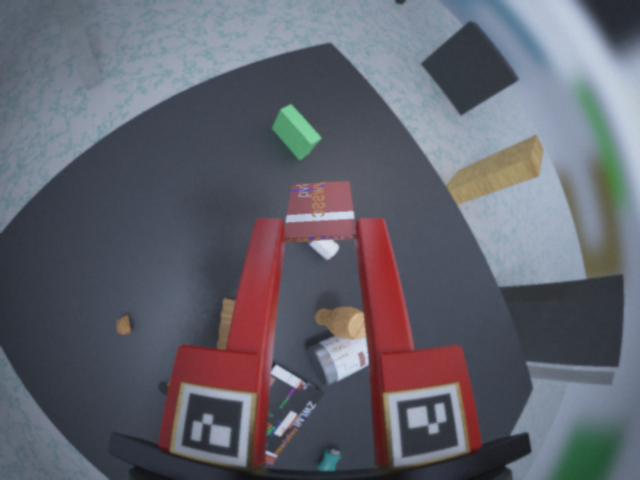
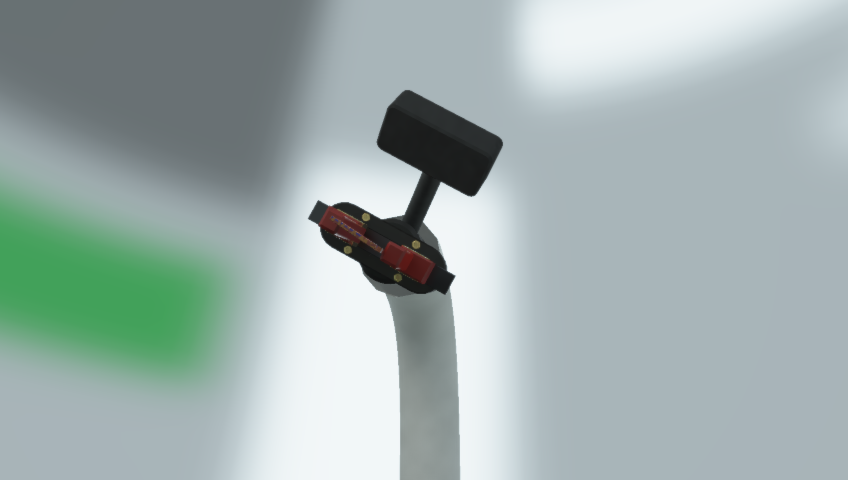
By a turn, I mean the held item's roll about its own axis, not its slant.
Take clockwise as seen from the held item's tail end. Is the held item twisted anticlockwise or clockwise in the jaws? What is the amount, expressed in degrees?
5° anticlockwise
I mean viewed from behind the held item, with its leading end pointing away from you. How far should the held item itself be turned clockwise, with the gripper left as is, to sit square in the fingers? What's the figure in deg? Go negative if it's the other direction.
5
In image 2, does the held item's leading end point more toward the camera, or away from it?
toward
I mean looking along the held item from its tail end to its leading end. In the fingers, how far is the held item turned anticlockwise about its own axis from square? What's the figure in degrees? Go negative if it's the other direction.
5
